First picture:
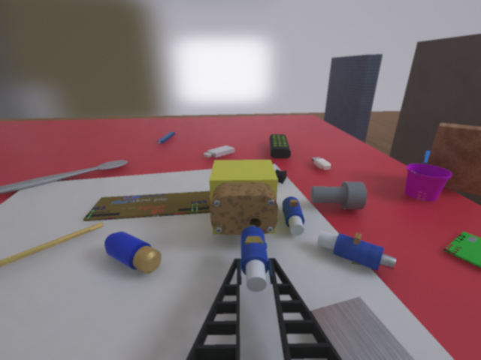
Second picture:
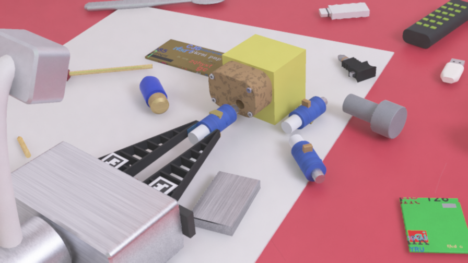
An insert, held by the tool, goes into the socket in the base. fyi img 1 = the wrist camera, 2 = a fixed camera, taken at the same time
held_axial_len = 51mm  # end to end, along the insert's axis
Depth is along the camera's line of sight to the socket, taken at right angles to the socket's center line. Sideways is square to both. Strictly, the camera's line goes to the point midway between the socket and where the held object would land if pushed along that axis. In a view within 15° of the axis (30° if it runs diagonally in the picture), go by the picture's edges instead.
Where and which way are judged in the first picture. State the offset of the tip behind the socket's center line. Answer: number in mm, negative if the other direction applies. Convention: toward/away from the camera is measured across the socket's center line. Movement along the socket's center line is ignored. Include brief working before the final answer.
The first picture: tip at (251, 229), socket at (255, 223)
The second picture: tip at (235, 108), socket at (239, 104)
Let g be the gap along the axis, d the offset away from the first picture's camera, and s the offset to the right in the first picture
s ≈ -2.7 mm
In the first picture it looks 3.9 mm out along the axis: 0.56 g + 0.83 d + 0.01 s = 3.9
In the second picture it looks 0.5 mm across the axis (down is positive): 0.77 d + 0.64 s = 0.5
Solving: g = 2.7 mm, d = 2.9 mm
Answer: 2.9
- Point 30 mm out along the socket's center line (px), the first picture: (258, 250)
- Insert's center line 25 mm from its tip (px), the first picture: (253, 252)
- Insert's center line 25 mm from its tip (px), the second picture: (215, 123)
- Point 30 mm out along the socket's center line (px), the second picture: (215, 122)
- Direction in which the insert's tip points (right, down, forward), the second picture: [0.63, -0.47, 0.62]
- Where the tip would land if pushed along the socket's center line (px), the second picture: (237, 106)
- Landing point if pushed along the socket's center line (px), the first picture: (251, 227)
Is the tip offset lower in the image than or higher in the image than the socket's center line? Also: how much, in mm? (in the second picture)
0.5 mm lower
